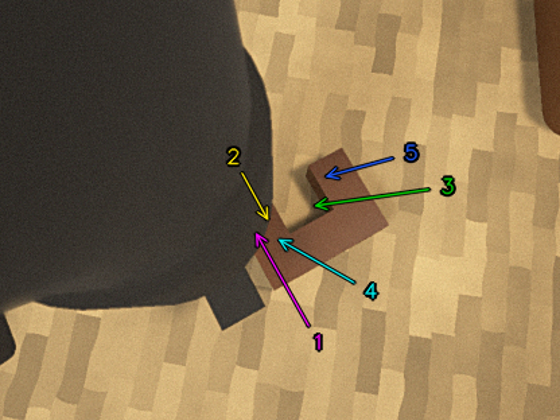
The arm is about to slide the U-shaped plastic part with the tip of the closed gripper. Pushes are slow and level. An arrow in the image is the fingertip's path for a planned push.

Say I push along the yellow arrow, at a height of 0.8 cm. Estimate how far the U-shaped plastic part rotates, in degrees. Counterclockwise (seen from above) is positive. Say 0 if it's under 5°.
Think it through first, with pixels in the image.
The push goes from [242, 172] to [267, 218].
In the image, it goes mostly down.
The center of mass is at [310, 224].
The push's line passes left of the center of mass.
Pushing down, left of the center of mass, turns it counterclockwise.
Answer: 15
